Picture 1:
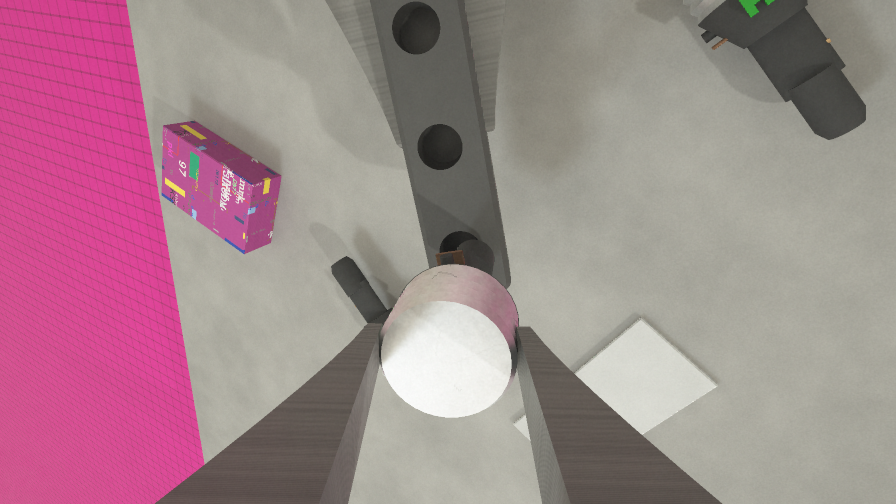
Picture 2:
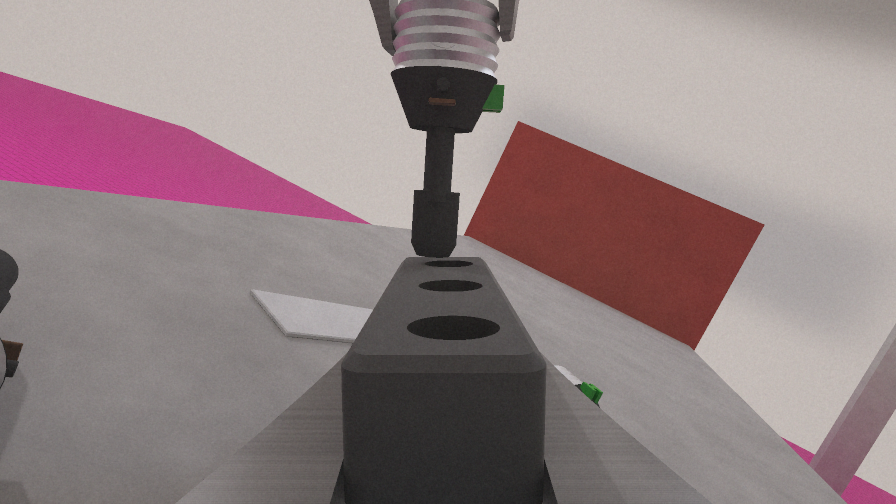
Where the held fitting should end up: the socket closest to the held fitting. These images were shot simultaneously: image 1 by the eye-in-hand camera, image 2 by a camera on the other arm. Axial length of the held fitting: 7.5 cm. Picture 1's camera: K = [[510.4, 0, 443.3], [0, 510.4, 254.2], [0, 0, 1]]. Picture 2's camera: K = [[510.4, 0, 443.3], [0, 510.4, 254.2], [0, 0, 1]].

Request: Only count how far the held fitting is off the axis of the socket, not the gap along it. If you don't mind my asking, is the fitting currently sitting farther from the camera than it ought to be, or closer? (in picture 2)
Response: farther

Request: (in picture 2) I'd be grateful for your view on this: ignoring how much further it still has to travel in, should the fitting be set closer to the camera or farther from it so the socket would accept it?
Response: closer

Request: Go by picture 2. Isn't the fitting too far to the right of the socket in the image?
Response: No

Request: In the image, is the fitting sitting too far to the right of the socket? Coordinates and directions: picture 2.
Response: No

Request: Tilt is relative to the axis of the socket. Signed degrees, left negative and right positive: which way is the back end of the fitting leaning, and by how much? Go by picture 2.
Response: +4°
